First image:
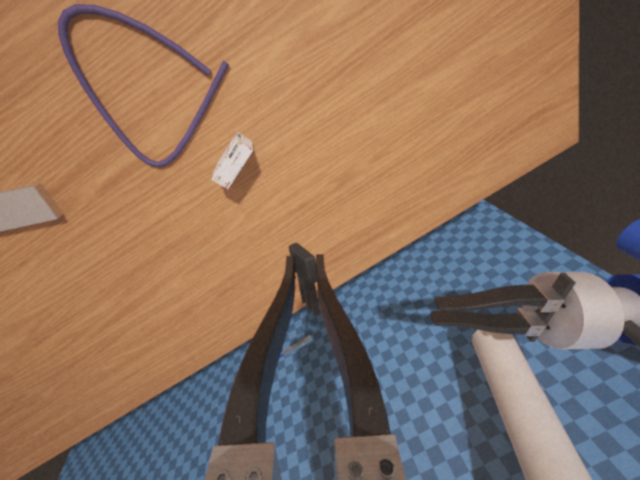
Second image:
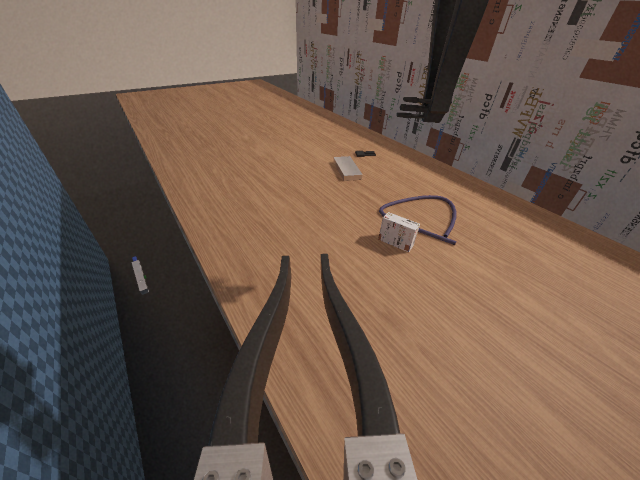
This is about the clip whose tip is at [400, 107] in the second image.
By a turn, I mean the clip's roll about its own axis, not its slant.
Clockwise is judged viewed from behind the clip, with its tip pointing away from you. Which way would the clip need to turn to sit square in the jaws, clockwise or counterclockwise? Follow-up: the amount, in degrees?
29° clockwise
